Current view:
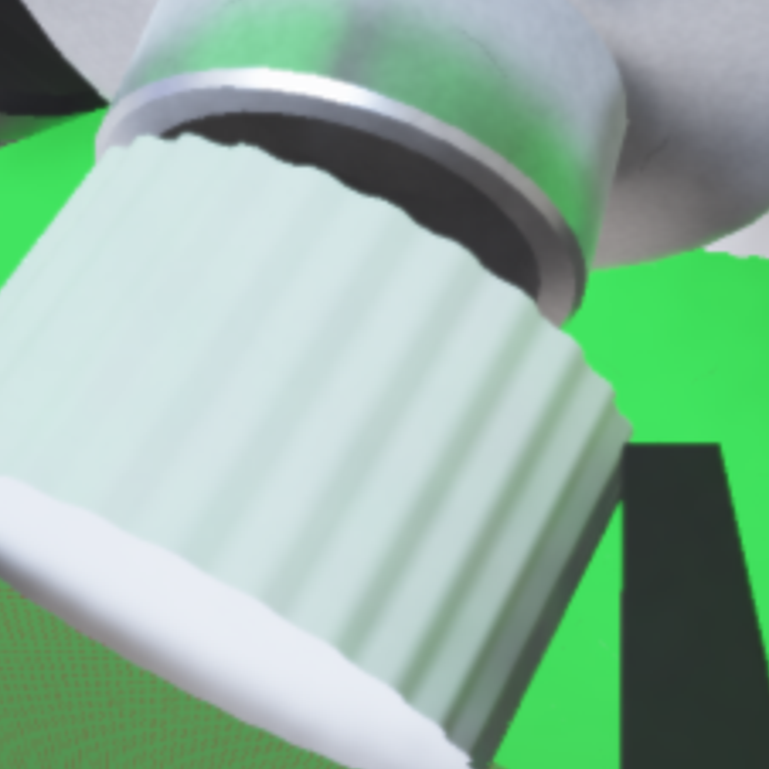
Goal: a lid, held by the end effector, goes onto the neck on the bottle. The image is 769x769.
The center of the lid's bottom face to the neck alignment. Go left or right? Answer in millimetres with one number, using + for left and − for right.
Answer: +3.5
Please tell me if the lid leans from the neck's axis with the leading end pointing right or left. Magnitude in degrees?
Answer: 12.4 degrees right
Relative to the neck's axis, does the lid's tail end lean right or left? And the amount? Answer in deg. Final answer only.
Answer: 12.4 degrees left
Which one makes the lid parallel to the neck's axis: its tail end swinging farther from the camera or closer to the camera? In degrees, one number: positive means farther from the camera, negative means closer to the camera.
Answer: -4.8
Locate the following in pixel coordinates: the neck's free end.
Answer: (340, 243)
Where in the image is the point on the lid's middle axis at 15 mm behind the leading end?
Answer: (246, 529)
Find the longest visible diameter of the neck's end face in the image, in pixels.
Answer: 492
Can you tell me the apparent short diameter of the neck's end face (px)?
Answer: 241
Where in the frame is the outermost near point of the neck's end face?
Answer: (379, 112)
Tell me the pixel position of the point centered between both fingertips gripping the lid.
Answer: (287, 472)
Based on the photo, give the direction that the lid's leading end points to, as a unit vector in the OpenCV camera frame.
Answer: [0.41, -0.79, 0.45]
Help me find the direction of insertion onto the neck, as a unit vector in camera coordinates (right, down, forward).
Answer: [0.19, -0.85, 0.49]
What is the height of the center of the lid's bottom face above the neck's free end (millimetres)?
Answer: 7.4
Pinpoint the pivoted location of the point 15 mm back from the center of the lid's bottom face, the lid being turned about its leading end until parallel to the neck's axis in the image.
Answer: (296, 544)
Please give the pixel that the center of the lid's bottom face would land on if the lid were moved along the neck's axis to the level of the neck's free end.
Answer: (390, 252)
